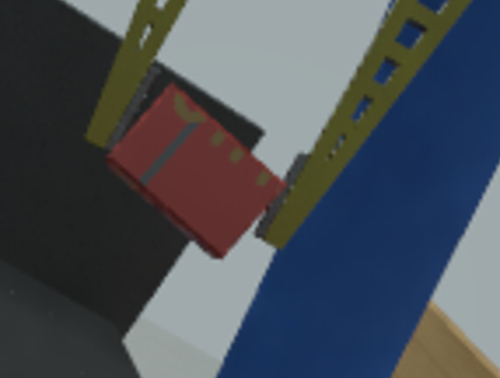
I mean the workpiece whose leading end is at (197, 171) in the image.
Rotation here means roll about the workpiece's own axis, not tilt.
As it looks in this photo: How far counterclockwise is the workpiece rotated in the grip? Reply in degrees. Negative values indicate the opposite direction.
-11.8
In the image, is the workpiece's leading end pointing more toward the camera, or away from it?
toward
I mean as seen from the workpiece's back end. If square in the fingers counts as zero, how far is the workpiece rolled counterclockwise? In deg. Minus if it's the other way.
11.8
